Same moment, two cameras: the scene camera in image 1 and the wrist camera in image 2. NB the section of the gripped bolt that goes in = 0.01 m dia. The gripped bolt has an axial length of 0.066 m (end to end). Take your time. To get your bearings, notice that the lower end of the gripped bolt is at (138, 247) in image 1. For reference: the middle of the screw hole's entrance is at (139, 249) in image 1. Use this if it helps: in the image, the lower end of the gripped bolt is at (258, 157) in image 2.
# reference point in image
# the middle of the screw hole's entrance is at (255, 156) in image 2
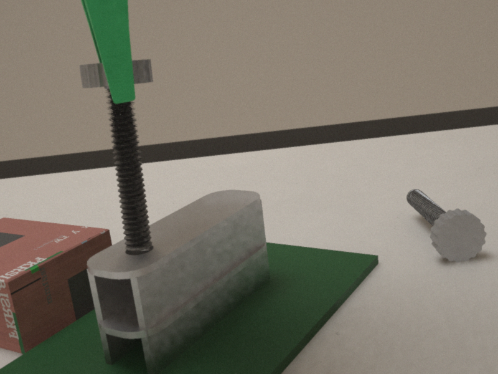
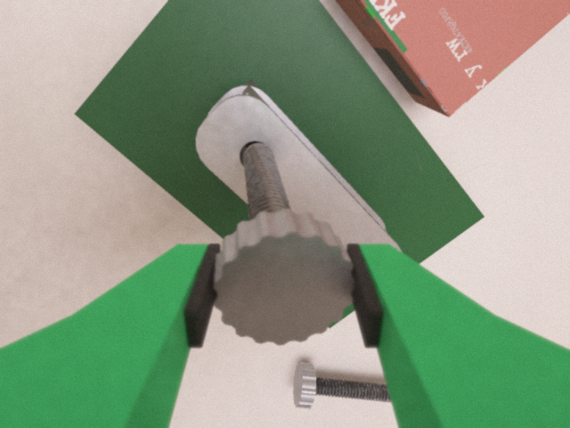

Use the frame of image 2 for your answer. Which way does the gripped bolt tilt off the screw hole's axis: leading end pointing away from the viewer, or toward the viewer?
toward
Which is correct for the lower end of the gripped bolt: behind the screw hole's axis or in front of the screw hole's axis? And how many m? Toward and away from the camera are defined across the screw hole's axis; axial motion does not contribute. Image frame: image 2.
in front, 0.0001 m
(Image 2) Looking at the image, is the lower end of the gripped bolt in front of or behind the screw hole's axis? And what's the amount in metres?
in front, 0.0001 m
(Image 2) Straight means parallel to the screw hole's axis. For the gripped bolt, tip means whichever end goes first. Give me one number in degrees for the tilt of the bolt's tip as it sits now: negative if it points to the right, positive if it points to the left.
+4.5°
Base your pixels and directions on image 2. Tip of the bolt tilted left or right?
Left
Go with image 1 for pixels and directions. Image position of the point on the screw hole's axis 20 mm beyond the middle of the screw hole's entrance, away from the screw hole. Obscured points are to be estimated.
(130, 197)
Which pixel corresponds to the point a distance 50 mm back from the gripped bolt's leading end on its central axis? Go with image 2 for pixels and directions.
(275, 241)
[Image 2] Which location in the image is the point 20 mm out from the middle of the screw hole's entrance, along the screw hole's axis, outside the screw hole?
(254, 178)
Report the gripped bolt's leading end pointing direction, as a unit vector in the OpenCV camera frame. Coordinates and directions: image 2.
[-0.13, -0.48, 0.87]
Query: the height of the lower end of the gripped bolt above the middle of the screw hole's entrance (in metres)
0.0005 m
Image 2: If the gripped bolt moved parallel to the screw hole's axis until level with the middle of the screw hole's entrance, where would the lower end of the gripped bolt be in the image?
(258, 156)
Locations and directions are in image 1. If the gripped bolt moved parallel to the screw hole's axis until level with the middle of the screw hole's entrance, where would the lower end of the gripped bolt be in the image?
(139, 248)
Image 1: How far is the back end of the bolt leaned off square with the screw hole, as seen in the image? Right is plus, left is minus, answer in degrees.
2.6°
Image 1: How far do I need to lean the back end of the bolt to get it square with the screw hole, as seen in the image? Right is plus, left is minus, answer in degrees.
-2.6°
